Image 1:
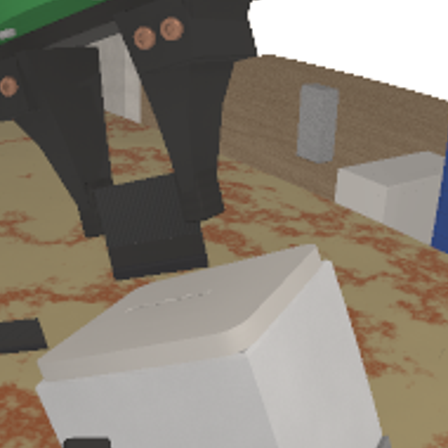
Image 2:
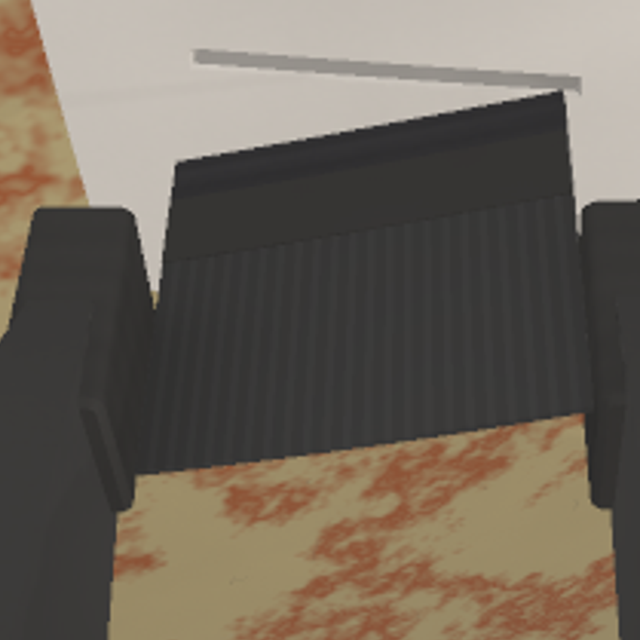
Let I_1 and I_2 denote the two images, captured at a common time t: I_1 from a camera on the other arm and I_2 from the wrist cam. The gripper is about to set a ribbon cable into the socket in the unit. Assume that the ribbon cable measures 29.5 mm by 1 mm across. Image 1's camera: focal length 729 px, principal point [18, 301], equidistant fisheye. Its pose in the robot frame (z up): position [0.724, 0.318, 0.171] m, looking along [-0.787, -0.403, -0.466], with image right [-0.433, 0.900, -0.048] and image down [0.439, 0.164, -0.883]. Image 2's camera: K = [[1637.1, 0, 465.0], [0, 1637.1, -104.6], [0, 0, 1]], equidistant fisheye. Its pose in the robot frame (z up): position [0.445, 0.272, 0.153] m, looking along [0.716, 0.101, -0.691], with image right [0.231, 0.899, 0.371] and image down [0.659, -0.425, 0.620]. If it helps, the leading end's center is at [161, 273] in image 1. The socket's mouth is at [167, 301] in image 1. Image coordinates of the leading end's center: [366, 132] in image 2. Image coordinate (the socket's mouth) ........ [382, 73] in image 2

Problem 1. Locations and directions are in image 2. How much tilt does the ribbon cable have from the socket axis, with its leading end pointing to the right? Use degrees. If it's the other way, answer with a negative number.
-6

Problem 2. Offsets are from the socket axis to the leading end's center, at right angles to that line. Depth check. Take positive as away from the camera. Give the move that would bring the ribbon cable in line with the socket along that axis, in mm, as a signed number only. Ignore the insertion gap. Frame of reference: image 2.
+2

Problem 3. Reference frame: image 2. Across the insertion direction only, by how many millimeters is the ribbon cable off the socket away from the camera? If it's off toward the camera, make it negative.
-2 mm

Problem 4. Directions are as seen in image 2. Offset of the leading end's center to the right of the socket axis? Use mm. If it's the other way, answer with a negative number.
0

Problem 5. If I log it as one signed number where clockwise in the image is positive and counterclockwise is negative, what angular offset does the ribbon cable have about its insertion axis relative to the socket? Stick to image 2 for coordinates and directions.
-13°

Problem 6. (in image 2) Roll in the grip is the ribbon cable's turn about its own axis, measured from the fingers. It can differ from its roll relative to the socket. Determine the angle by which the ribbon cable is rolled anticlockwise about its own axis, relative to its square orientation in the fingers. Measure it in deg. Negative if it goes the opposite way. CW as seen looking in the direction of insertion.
13

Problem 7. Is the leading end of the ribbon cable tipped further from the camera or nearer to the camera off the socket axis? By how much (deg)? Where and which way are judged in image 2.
Further, 7°

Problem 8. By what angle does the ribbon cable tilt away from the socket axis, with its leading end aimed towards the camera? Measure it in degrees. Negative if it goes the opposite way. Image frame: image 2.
-7
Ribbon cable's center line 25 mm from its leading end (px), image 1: [141, 189]
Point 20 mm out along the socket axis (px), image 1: [141, 237]
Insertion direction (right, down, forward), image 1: [0.40, 0.91, 0.15]
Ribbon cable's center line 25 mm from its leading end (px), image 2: [358, 410]
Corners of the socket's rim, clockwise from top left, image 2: [190, 50], [578, 78], [577, 94], [193, 65]
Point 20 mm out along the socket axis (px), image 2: [343, 286]
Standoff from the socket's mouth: 8 mm
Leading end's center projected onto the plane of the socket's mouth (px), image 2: [380, 54]
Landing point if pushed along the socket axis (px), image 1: [170, 298]

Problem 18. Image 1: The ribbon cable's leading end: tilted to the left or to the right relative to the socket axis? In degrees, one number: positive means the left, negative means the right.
9

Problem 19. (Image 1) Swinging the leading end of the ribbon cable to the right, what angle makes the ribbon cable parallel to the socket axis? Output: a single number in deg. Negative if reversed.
9
